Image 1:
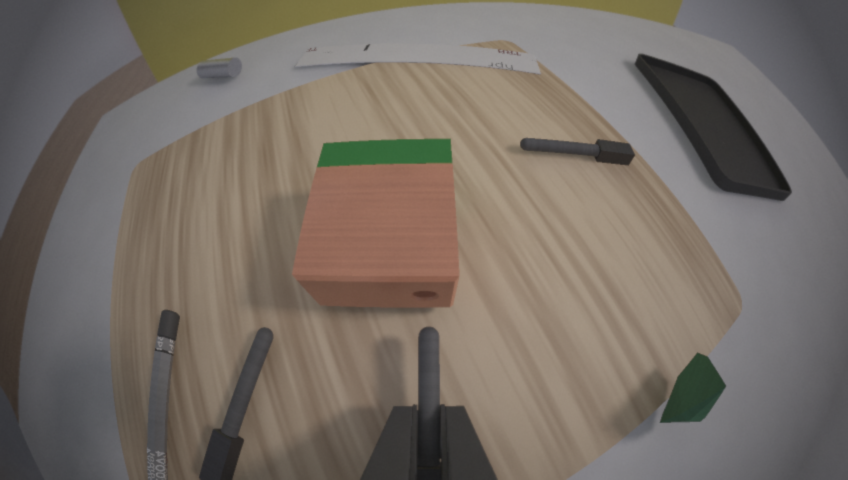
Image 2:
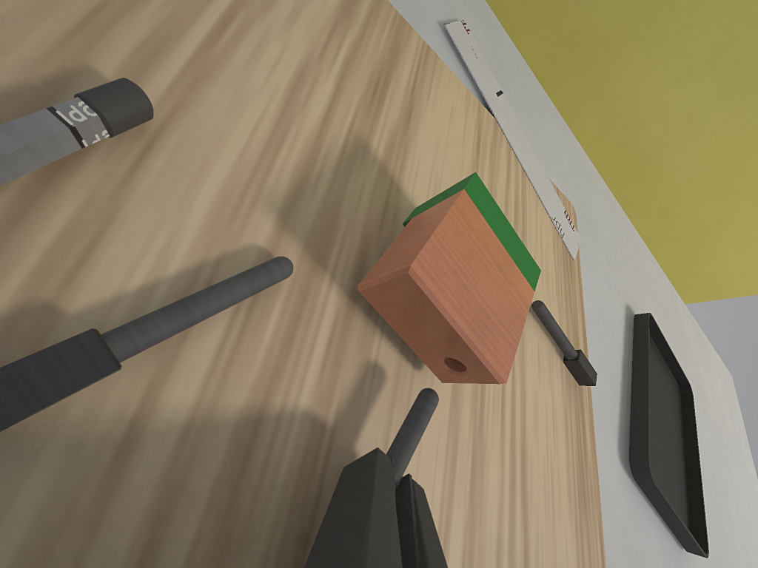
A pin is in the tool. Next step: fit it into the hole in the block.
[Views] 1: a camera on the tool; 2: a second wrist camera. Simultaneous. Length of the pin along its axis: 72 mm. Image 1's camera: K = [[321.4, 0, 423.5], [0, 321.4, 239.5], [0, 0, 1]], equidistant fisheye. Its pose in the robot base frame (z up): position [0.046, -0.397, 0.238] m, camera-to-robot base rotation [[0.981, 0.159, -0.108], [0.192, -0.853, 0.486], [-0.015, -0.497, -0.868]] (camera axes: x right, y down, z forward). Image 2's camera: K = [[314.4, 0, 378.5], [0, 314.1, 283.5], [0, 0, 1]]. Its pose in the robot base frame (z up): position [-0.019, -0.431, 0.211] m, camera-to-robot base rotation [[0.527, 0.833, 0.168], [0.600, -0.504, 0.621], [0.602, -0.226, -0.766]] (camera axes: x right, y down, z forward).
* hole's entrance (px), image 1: [424, 295]
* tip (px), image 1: [428, 326]
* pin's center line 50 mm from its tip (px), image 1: [428, 470]
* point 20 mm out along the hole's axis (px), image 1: [424, 355]
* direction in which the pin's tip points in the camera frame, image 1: [0.00, -0.90, 0.44]
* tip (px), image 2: [432, 390]
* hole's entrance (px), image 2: [454, 366]
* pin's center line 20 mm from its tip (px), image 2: [405, 443]
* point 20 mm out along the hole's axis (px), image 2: [431, 418]
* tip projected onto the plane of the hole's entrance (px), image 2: [442, 369]
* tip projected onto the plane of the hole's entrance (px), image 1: [428, 302]
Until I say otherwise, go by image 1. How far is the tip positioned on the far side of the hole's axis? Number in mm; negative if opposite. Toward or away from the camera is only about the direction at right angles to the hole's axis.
6.6
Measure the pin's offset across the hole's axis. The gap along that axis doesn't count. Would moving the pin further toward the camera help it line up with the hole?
Yes
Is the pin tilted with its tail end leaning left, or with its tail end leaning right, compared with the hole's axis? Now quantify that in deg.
0°
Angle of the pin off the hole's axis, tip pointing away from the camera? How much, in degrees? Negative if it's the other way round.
-3
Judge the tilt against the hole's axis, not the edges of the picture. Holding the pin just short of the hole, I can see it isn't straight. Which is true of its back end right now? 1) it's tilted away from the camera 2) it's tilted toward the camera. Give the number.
1
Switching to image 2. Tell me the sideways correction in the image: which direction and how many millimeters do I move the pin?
Right, 3.4 mm
